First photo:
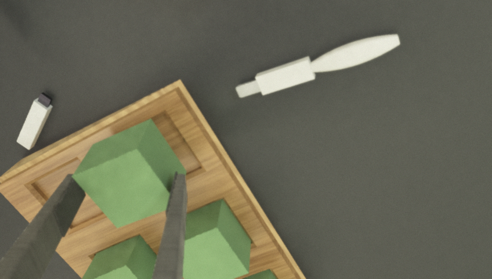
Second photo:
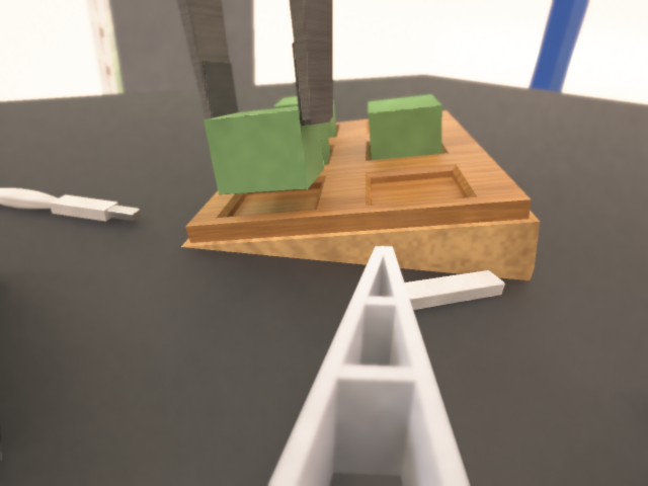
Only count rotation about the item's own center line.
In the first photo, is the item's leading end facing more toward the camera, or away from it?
away
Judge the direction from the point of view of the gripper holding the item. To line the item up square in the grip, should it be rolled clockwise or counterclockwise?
clockwise
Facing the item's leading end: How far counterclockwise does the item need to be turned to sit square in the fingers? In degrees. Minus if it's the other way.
25
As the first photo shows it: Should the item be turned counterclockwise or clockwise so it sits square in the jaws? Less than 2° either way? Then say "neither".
clockwise
